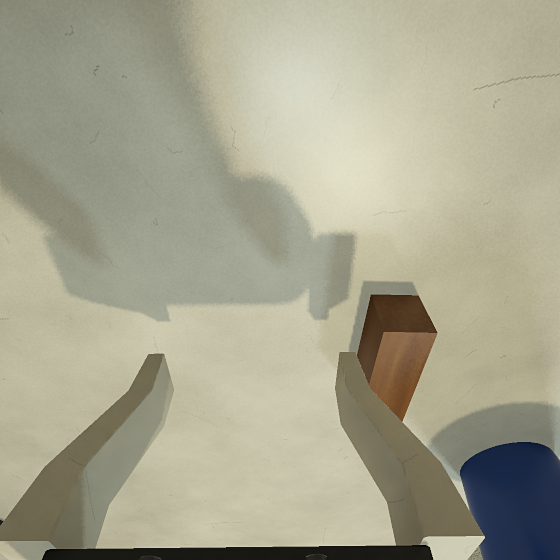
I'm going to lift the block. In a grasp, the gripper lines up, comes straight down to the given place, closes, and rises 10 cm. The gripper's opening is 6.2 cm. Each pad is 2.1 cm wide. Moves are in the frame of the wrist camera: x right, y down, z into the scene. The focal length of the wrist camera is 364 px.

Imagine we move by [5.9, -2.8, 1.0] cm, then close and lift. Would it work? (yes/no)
yes

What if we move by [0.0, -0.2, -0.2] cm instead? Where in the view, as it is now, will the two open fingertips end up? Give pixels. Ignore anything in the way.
[167, 370] and [338, 368]

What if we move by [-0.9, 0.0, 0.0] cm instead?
[144, 372] and [312, 371]

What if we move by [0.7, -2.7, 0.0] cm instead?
[188, 300] and [356, 298]
